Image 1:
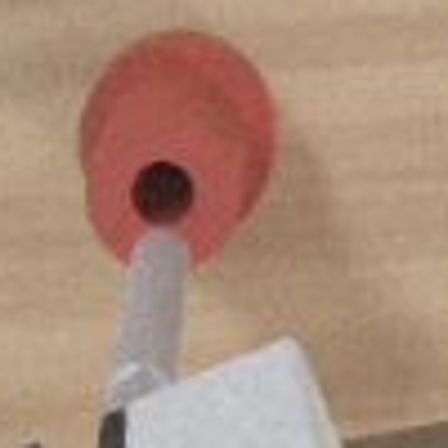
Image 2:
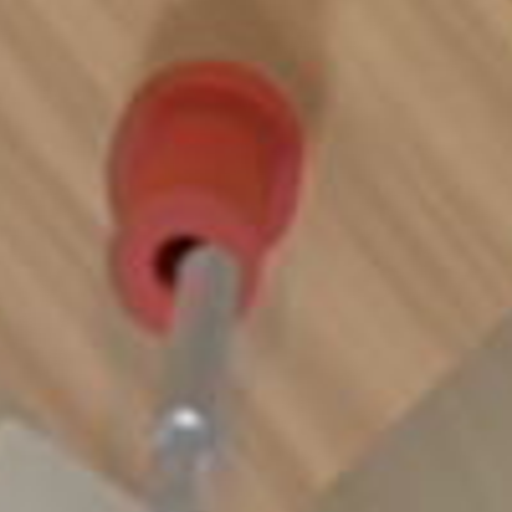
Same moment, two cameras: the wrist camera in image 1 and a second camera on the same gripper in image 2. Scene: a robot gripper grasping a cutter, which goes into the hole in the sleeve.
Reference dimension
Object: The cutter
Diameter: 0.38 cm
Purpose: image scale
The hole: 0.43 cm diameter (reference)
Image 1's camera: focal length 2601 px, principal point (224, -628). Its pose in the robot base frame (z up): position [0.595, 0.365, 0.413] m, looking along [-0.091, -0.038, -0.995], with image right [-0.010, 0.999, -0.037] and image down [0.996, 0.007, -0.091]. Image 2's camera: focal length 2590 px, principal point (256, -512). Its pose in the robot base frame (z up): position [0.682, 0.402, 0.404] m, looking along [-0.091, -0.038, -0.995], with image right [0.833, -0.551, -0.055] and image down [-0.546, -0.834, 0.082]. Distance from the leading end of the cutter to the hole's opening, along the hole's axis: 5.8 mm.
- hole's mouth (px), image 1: (162, 193)
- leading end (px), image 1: (160, 257)
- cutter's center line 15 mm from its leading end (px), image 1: (150, 329)
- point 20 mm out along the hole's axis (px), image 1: (142, 268)
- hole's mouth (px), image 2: (183, 265)
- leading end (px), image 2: (209, 273)
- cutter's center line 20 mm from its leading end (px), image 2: (190, 394)
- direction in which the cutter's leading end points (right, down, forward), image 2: [0.04, -0.05, 1.00]
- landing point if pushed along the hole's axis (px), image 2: (215, 240)
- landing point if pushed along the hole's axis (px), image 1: (166, 236)

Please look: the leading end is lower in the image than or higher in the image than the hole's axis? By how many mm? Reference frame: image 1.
2.8 mm lower

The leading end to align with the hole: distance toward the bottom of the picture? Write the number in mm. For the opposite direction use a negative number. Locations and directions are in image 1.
-2.8

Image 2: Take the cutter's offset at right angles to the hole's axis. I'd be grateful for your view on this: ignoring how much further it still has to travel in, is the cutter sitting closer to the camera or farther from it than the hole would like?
closer

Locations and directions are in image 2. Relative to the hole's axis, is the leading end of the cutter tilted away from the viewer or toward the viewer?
away

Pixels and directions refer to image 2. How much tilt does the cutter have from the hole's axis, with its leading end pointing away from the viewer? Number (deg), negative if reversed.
2
